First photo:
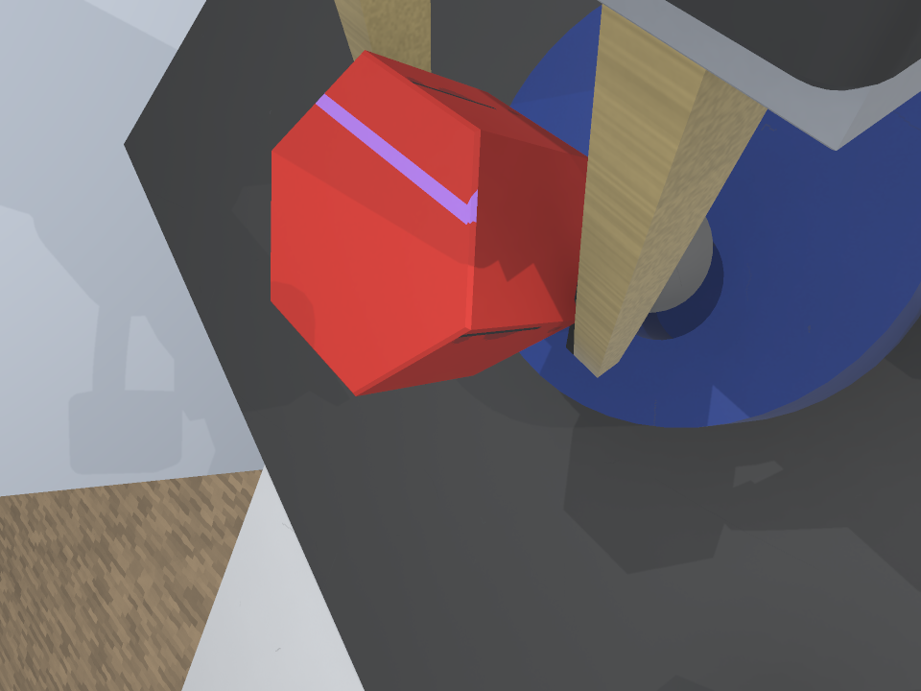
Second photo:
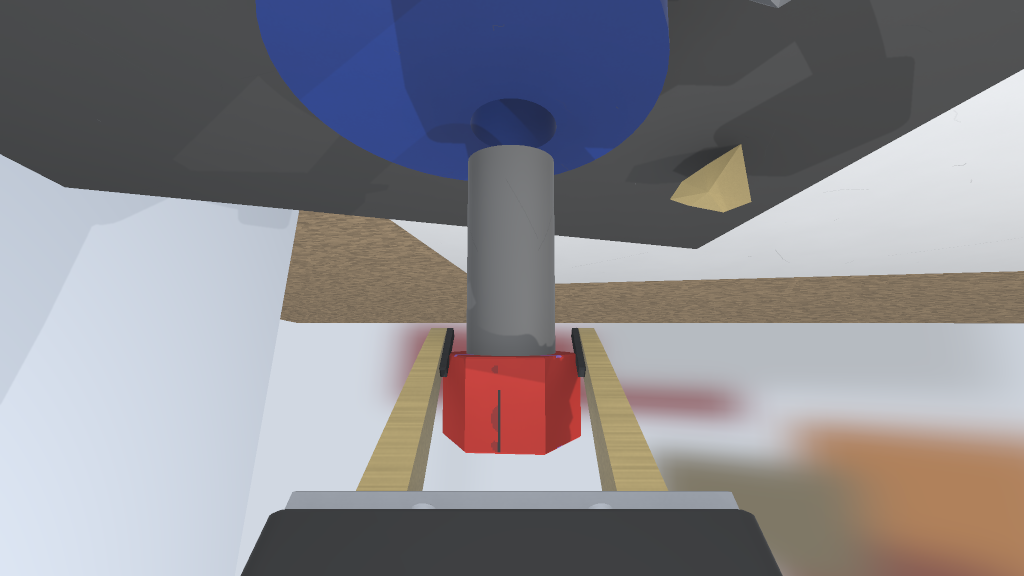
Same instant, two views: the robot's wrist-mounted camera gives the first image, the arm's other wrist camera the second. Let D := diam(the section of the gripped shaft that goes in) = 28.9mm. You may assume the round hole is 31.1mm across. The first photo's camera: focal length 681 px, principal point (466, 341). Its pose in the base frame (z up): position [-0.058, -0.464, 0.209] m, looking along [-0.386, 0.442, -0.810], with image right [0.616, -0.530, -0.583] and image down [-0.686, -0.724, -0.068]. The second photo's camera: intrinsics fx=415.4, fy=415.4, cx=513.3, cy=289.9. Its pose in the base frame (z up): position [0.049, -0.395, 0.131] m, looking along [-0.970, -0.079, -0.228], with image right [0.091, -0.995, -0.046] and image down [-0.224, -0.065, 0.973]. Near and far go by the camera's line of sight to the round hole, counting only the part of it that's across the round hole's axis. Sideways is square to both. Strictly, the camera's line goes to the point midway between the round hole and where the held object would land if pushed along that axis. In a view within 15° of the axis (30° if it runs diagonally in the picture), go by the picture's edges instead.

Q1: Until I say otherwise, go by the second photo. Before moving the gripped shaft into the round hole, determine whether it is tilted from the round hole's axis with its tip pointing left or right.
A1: left
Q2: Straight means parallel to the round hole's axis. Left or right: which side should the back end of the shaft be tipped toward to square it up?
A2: Left
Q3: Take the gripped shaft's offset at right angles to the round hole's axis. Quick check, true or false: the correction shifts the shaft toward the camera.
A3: False
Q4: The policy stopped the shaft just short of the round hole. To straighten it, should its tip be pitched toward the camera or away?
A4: Its tip should be pitched away from the camera.
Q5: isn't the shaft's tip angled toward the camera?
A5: yes
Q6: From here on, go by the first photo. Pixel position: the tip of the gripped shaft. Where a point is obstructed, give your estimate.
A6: (650, 250)
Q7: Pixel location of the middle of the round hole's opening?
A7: (661, 279)
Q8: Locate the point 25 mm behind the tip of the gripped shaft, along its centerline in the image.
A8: (598, 246)
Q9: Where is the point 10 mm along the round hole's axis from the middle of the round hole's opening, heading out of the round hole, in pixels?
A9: (646, 273)
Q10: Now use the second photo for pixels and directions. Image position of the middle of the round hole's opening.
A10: (513, 127)
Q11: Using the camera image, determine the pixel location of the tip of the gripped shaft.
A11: (511, 163)
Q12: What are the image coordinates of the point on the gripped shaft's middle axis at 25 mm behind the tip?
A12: (510, 235)
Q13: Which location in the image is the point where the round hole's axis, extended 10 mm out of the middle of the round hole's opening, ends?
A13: (512, 152)
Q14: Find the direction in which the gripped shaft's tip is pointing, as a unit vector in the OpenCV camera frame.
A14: [0.00, -1.00, 0.08]
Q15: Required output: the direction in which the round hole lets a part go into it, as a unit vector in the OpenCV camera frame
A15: [0.05, -0.97, 0.23]
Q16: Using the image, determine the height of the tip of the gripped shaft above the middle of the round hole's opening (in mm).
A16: 17.6
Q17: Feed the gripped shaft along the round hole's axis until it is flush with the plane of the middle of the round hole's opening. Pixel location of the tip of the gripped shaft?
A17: (513, 117)
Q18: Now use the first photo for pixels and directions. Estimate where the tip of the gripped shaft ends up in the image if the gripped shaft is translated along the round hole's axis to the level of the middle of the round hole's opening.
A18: (675, 262)
